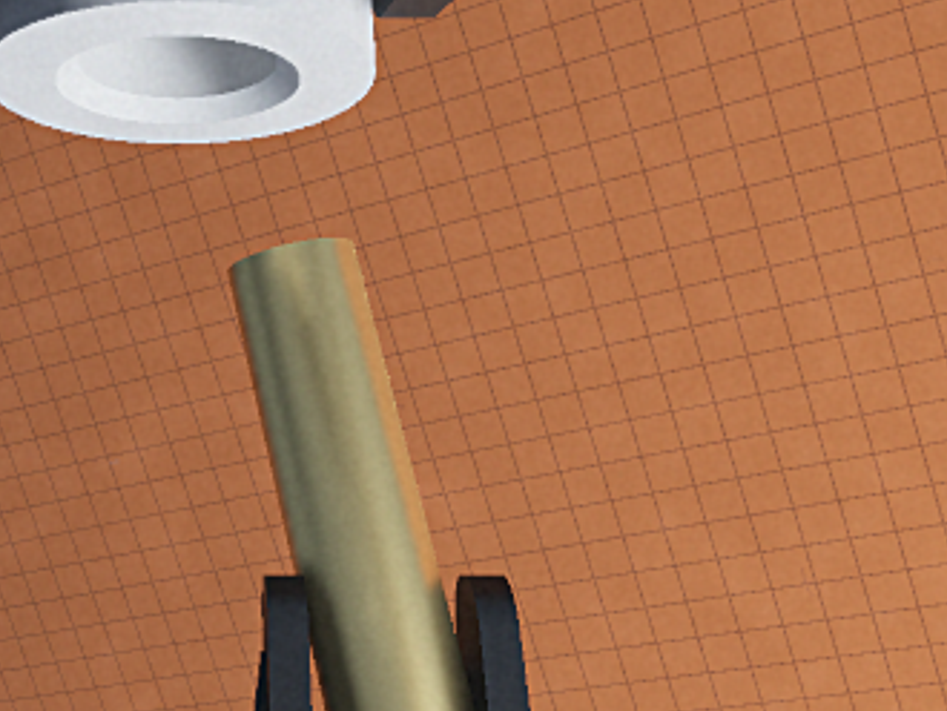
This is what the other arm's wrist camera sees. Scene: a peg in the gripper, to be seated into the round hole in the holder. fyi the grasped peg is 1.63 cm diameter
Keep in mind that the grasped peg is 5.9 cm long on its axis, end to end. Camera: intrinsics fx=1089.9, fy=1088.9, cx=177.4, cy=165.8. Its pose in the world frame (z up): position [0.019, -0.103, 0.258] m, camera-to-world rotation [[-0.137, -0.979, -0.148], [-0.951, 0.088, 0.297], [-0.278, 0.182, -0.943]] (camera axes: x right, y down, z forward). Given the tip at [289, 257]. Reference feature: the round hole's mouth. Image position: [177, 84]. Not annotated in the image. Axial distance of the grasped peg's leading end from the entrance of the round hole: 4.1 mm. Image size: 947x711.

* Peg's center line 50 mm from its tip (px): [392, 683]
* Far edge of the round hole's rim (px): [183, 117]
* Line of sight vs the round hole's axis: 69.2°
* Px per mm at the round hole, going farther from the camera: 4.4
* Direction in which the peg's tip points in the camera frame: [-0.20, -0.93, 0.31]
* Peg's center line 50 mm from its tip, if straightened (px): [302, 690]
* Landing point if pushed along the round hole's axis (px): [289, 226]

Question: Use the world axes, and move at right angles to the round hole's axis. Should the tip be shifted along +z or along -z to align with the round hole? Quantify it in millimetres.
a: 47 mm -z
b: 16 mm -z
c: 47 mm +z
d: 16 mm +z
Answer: c

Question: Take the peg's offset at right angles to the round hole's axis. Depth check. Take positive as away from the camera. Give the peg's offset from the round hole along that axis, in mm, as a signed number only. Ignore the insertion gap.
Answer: +51

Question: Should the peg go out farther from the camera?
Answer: No

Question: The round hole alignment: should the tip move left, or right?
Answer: Left

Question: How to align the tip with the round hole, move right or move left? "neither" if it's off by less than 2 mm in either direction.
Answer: Left

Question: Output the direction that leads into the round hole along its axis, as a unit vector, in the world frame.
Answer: [0.90, 0.00, -0.44]

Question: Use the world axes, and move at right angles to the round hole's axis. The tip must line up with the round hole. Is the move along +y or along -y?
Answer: -y

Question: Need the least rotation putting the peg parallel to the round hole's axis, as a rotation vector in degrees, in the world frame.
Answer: [-5, 2, -10]
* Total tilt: 11.6°
